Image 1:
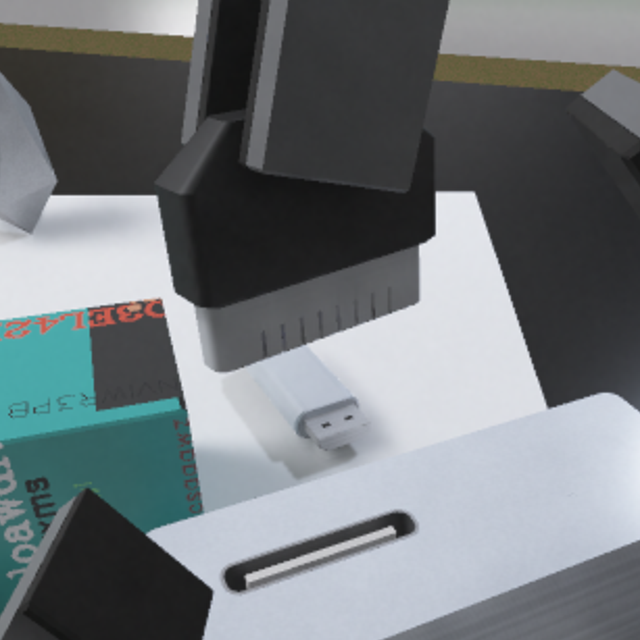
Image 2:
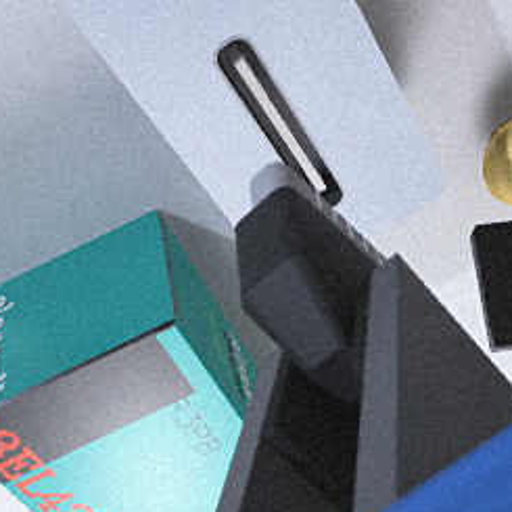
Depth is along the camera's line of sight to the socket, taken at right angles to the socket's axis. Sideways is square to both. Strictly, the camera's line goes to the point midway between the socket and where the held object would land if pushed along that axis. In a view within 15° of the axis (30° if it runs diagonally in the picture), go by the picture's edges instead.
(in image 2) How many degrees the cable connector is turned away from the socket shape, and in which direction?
12° counterclockwise

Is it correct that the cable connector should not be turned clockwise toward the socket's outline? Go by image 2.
No

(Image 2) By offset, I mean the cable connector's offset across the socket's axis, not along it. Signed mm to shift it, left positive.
0.8 mm

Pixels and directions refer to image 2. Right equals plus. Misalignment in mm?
0.8 mm

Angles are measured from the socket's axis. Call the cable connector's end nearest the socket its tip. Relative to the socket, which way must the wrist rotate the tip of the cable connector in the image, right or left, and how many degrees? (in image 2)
Left, 6 degrees
